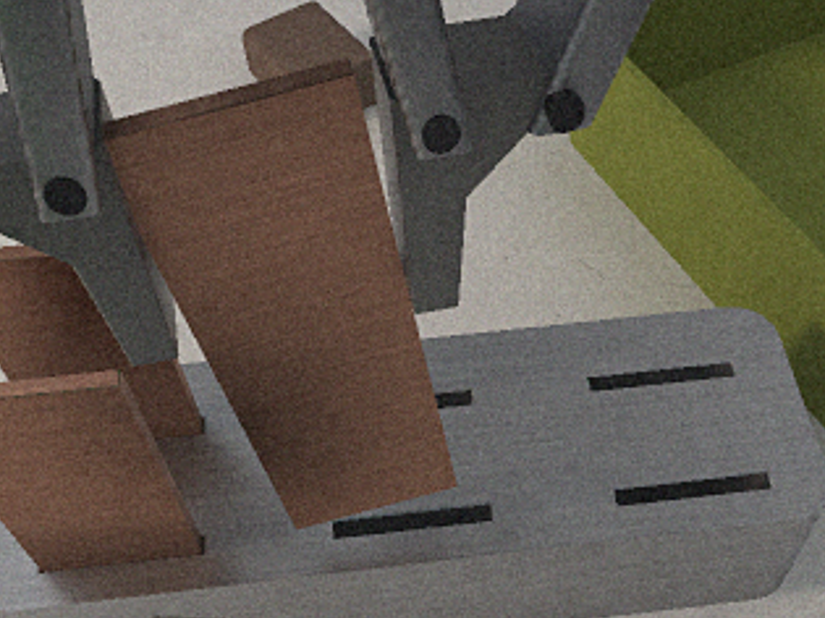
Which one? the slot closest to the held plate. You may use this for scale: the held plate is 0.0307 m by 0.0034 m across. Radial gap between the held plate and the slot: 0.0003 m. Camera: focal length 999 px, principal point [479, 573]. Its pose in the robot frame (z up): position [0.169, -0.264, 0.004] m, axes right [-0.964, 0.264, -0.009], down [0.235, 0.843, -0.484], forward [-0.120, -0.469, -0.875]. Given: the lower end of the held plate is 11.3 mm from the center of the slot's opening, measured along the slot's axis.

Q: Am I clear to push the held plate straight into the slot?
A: No. Tilt the held plate's top 6.4° right and 2.1° toward the camera, pivoting on its tip. Turn it 6.0° clockwise, as seen from its top. Move the held plate 6.3 mm right and 1.9 mm away from the camera. Then slide it straight in.
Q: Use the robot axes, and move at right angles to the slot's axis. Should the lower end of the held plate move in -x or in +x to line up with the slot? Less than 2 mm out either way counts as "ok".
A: -x
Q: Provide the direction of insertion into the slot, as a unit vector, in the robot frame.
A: [0.00, 0.00, -1.00]
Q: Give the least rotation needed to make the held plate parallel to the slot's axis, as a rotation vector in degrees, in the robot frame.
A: [-3, -6, 0]
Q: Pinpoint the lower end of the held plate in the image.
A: [375, 501]
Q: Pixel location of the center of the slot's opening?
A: [412, 520]
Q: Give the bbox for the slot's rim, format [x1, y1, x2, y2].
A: [332, 503, 492, 537]
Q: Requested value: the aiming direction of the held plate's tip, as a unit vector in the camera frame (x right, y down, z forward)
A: [0.12, 0.49, 0.86]
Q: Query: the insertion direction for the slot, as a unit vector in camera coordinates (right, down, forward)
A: [0.01, 0.48, 0.88]
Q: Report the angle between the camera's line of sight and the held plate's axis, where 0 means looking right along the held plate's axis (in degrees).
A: 36.3°
